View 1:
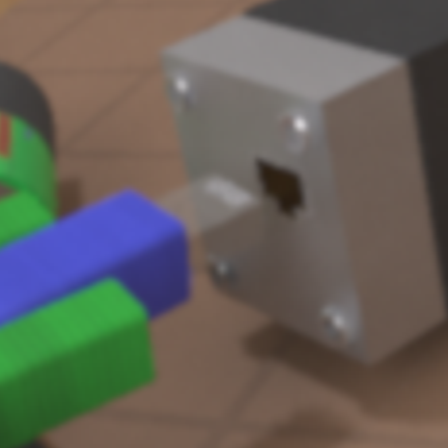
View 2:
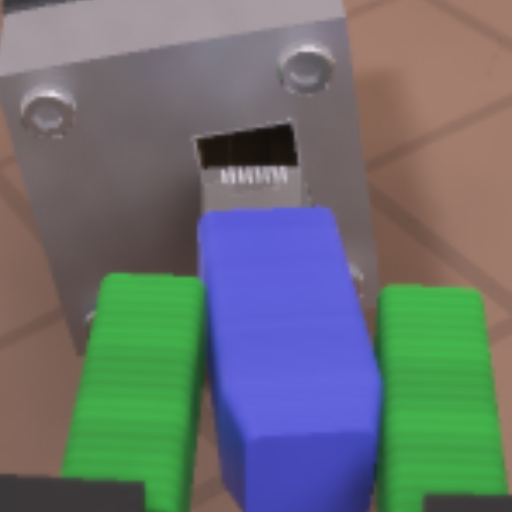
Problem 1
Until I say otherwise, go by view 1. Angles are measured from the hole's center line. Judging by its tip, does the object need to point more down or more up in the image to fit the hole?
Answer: up

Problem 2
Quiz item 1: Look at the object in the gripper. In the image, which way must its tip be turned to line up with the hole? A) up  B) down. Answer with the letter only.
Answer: A

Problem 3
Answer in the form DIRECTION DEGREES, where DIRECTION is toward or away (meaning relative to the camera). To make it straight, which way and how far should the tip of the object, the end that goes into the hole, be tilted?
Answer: toward 4

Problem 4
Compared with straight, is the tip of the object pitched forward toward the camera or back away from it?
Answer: The tip is pitched back away from the camera.

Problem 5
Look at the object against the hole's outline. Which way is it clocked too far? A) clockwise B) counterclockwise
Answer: A
